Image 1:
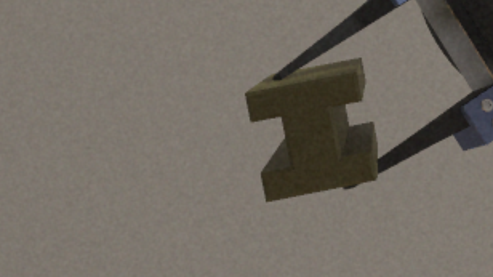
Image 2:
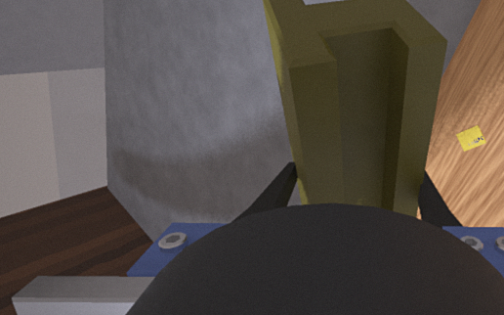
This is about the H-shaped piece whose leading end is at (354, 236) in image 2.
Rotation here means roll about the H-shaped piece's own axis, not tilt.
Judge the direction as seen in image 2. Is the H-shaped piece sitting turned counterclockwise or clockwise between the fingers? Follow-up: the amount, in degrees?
21° counterclockwise
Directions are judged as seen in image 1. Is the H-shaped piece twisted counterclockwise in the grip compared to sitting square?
No
